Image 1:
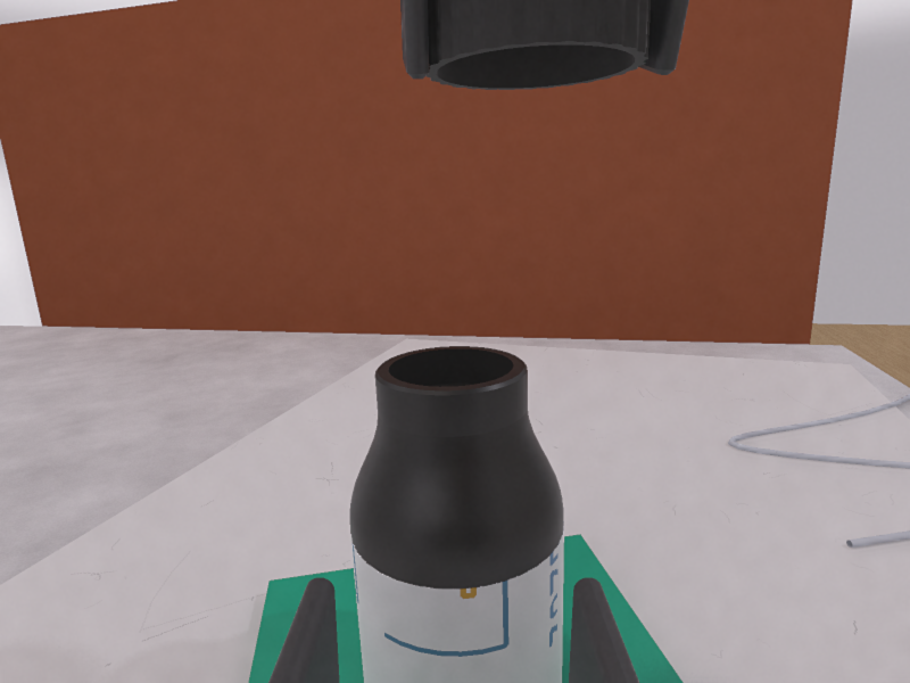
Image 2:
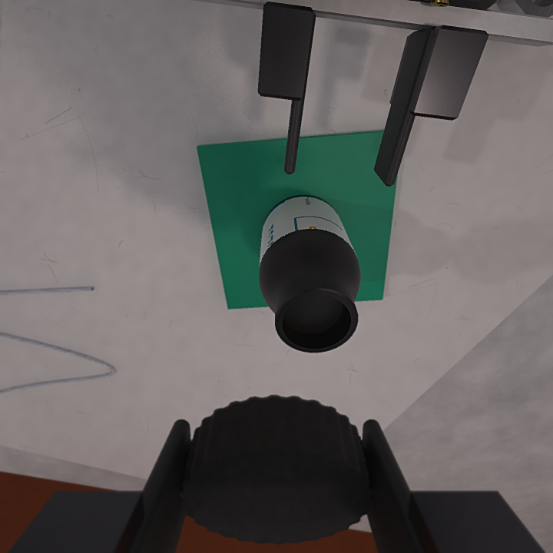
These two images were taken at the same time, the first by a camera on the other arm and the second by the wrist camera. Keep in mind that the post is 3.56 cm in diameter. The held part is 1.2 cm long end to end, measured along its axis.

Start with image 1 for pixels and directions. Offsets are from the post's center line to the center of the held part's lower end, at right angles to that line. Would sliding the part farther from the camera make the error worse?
No
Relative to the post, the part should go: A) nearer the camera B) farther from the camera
B
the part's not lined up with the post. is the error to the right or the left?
to the right
